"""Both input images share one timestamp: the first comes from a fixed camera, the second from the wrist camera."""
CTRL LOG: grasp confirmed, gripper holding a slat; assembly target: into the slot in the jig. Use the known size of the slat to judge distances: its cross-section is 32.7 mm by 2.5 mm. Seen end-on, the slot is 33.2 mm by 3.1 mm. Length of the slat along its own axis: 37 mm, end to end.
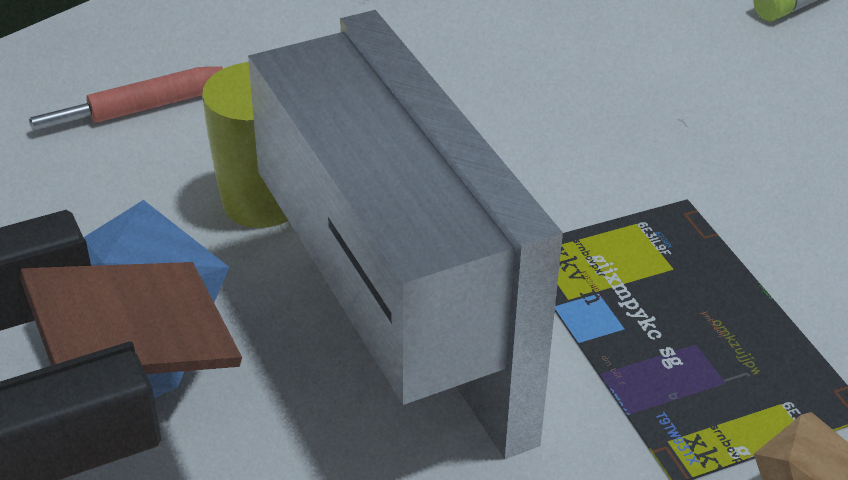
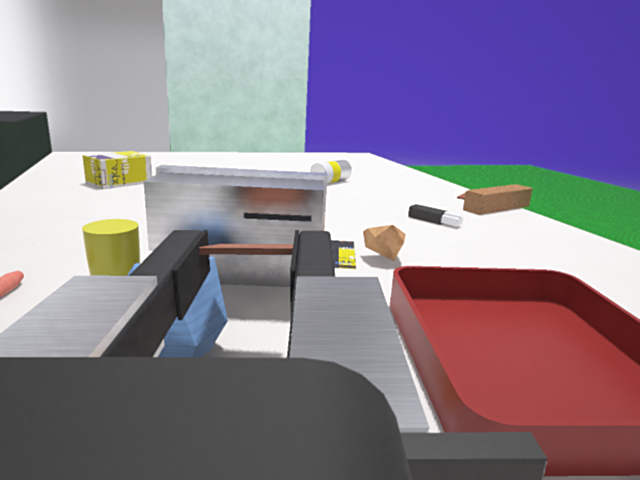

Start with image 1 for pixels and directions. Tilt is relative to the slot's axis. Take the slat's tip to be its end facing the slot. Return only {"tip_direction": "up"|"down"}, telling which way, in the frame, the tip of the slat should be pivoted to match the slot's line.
{"tip_direction": "up"}
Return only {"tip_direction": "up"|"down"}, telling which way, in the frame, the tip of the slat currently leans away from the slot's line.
{"tip_direction": "down"}
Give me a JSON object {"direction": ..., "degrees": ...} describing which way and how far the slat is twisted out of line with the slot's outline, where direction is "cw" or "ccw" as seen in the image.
{"direction": "ccw", "degrees": 2}
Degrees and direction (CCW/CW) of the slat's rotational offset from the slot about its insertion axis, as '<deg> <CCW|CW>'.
2 CCW
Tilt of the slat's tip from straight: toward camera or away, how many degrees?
Away, 11°
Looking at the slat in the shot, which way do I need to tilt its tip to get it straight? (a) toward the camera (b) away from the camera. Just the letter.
a
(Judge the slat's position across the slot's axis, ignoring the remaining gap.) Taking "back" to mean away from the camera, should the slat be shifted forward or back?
forward
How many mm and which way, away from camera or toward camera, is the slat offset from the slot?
7 mm away from the camera.
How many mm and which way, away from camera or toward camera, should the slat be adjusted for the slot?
7 mm toward the camera.
